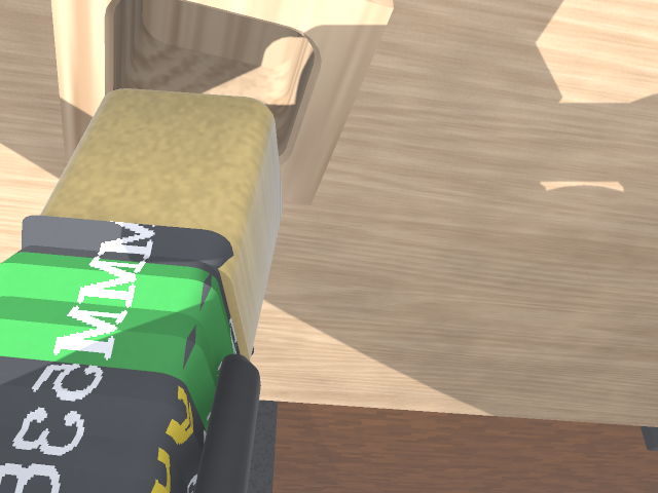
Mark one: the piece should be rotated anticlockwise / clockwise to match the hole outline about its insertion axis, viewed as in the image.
clockwise

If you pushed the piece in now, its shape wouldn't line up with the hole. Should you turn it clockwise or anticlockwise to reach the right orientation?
Turn it clockwise.

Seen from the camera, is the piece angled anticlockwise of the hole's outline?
Yes

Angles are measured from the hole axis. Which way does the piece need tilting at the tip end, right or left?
Left

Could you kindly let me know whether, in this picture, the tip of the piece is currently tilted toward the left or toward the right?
The tip is tilted toward the right.

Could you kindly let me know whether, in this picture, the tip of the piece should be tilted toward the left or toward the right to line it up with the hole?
The tip should be tilted toward the left.

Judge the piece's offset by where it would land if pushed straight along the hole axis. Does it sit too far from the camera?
Yes.
